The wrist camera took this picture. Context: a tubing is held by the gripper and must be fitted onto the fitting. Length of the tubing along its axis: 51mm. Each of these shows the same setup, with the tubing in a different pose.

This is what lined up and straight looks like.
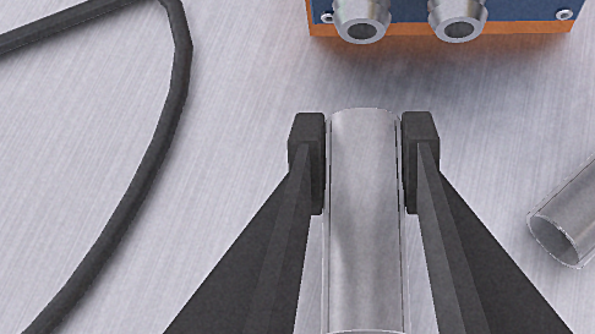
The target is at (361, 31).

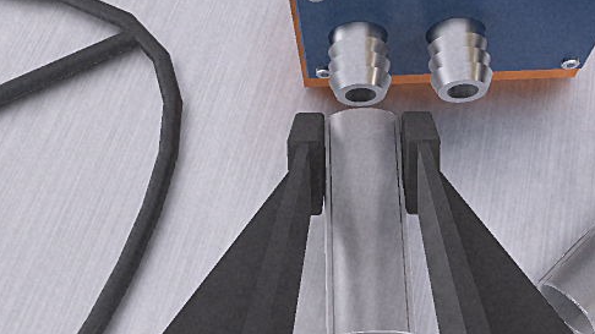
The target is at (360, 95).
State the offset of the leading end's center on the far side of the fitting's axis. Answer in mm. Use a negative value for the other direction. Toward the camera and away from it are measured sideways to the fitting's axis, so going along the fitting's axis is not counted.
0.0
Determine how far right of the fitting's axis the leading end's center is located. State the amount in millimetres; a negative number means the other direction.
0.0
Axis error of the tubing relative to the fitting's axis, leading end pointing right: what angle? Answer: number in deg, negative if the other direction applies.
-0.1
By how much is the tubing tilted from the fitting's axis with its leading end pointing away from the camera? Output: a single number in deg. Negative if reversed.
0.1
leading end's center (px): (361, 124)
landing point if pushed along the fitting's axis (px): (360, 95)
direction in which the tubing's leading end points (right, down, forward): [-0.03, -0.89, 0.46]
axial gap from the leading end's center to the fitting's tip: 8.2 mm

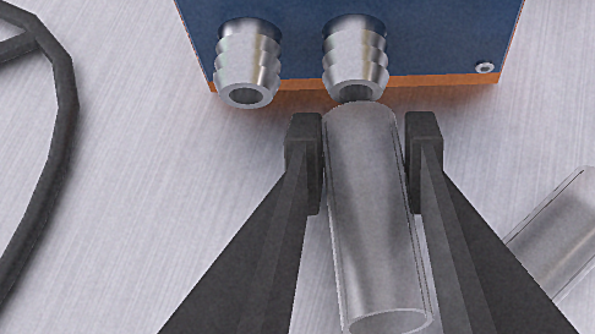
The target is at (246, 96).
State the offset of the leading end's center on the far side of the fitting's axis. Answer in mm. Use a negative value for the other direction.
10.1
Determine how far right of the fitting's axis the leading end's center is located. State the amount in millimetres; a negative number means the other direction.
27.2
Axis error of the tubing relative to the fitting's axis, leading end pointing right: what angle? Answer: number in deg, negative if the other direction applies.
-5.2
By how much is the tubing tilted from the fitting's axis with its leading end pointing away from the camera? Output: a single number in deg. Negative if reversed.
7.0
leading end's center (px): (357, 122)
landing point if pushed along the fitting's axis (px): (357, 117)
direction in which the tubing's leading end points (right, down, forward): [-0.12, -0.80, 0.59]
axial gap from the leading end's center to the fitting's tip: 1.6 mm

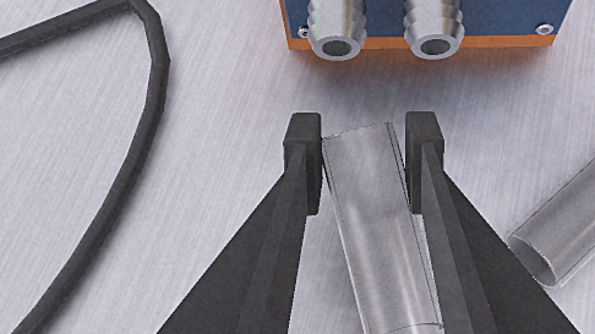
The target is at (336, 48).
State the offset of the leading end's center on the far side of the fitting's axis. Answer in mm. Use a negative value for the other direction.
-0.8
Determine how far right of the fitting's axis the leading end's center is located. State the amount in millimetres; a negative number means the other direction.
4.7
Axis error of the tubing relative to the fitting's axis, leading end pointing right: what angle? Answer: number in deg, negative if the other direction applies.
-14.1
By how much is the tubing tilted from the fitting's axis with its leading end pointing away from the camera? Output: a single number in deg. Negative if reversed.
-21.9
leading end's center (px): (354, 131)
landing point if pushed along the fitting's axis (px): (354, 47)
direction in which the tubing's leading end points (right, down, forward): [-0.24, -0.96, 0.10]
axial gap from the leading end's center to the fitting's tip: 24.5 mm

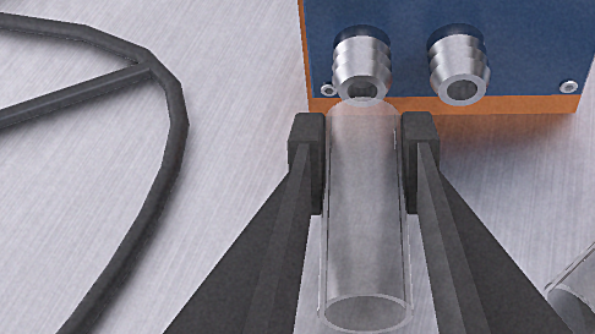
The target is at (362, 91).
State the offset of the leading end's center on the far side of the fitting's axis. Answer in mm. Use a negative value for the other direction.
0.0
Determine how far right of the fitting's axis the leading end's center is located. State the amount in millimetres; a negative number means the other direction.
0.1
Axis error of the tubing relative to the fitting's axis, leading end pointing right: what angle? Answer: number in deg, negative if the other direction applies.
0.0
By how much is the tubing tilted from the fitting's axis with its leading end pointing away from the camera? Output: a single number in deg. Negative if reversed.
0.0
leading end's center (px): (363, 121)
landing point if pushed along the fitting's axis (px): (362, 91)
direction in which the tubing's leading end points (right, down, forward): [0.01, -0.74, 0.67]
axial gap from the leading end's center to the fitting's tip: 10.3 mm
